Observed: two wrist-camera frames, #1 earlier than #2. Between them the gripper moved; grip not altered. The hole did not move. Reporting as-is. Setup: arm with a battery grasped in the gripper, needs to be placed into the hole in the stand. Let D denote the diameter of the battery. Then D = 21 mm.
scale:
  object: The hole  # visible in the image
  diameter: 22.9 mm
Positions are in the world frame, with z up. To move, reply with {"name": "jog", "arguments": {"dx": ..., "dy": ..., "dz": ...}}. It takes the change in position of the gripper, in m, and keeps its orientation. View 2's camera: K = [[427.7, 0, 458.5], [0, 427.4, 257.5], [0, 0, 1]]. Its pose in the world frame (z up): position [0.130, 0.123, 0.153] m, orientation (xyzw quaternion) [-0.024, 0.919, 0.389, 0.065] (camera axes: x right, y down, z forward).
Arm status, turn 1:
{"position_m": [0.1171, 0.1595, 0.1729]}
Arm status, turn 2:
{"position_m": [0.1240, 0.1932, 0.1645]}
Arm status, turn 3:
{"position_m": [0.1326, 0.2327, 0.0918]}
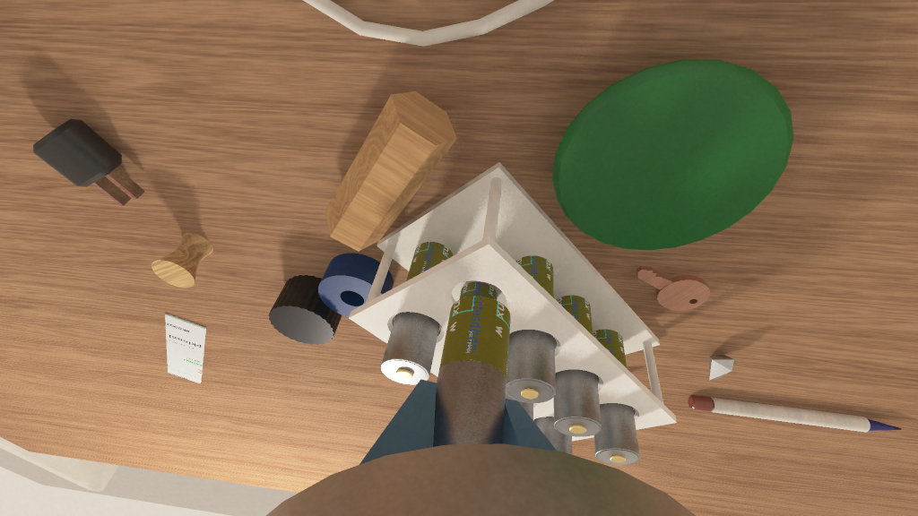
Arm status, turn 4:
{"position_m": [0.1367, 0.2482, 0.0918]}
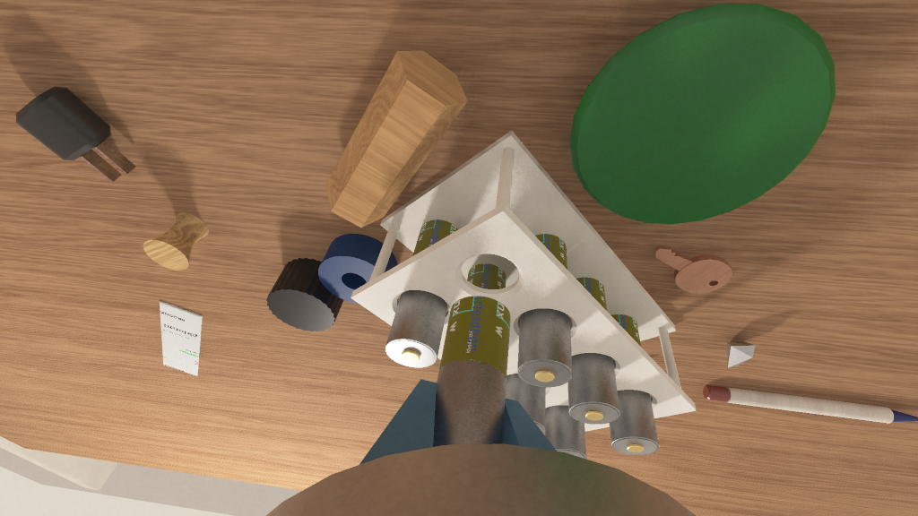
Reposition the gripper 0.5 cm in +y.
{"name": "jog", "arguments": {"dx": 0.0000, "dy": 0.0050, "dz": 0.0000}}
